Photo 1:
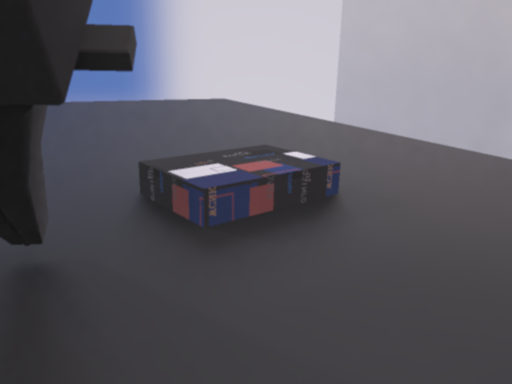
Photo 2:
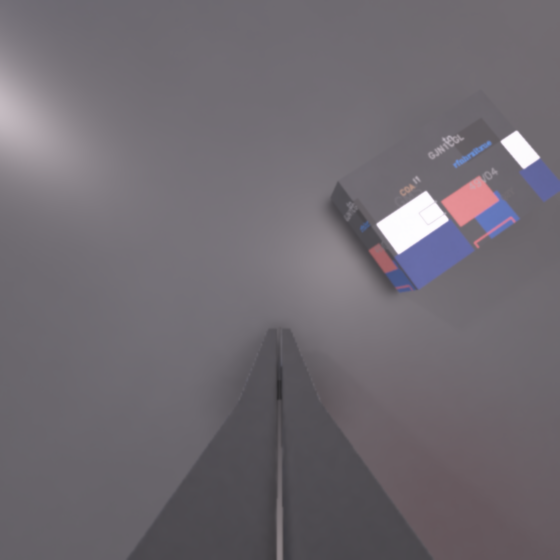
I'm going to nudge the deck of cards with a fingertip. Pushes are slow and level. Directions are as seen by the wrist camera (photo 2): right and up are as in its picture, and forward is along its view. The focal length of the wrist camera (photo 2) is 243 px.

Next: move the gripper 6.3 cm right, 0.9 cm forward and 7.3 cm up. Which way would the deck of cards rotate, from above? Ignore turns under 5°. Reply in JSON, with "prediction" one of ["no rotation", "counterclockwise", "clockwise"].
{"prediction": "clockwise"}

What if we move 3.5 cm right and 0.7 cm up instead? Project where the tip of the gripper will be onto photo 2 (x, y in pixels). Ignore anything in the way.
(351, 321)

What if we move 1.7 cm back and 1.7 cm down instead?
(279, 385)

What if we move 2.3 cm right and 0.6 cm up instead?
(325, 323)
